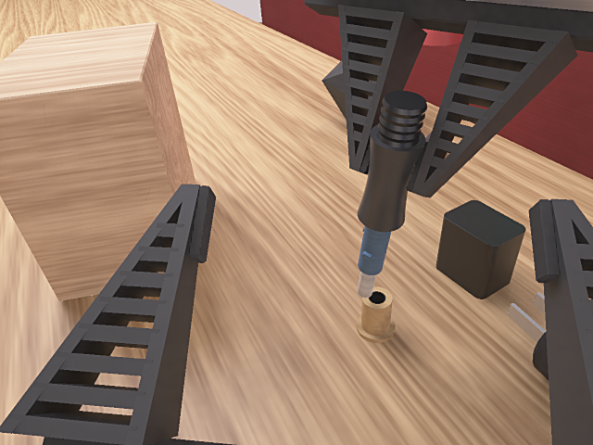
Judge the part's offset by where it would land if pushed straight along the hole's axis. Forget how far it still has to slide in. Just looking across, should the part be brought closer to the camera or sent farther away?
farther away

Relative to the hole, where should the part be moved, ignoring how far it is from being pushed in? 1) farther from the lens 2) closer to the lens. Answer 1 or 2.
1

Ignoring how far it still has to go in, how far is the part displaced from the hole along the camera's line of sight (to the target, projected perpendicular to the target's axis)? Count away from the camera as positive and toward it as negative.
-2.8 mm

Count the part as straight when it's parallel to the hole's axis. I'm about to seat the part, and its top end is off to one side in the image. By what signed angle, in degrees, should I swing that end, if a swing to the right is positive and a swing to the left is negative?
-6.6°

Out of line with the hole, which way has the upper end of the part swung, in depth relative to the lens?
Toward the lens

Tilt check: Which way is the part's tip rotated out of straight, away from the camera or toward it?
The tip is rotated 4.7° away from the camera.

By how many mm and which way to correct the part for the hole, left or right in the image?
4.9 mm right

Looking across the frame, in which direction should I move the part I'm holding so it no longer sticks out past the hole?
To the right.

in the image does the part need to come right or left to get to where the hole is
right
